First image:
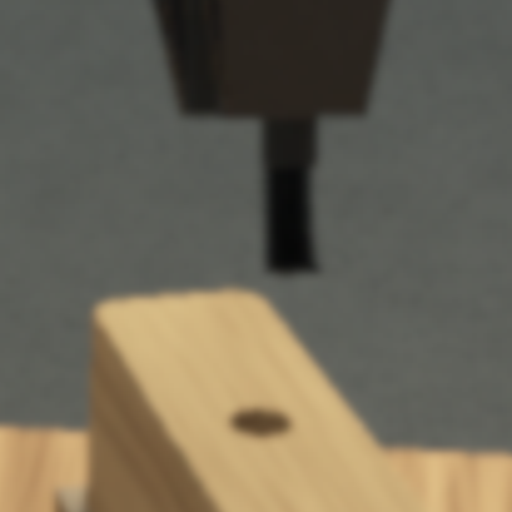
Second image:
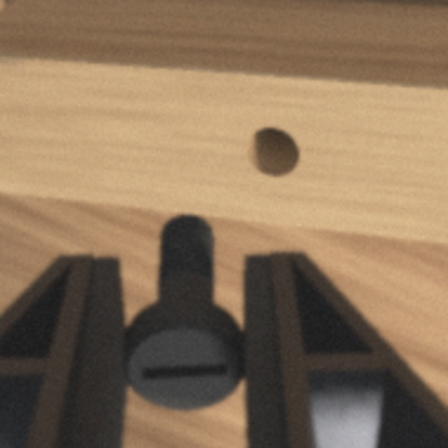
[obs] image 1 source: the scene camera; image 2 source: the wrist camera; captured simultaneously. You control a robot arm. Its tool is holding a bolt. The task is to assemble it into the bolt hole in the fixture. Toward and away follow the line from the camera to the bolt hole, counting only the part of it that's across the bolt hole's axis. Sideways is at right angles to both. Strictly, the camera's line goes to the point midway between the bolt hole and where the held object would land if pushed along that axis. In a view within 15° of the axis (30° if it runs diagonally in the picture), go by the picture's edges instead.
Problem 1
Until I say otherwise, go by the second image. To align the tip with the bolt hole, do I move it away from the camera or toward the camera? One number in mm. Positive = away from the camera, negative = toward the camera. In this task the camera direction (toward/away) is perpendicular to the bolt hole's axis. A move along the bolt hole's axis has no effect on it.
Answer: -3.2
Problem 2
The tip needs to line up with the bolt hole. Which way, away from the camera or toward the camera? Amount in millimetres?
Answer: 3.2 mm toward
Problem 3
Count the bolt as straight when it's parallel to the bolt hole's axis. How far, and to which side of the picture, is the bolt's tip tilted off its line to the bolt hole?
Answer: 16° to the left
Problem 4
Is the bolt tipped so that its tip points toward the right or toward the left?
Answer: Its tip points toward the left.
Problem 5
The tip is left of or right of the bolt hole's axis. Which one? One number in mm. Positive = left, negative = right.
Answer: 3.8
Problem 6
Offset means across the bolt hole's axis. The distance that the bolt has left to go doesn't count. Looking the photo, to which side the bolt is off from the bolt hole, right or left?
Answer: Left
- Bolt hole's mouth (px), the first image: (260, 422)
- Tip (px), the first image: (292, 272)
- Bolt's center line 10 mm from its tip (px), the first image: (290, 168)
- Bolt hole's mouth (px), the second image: (272, 152)
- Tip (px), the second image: (187, 235)
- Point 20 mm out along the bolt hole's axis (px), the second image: (222, 244)
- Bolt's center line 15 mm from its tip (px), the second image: (185, 324)
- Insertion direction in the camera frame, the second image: [0.31, -0.64, 0.71]
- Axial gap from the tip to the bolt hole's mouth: 17.6 mm
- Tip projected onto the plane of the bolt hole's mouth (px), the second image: (234, 156)
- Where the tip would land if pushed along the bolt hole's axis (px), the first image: (284, 442)
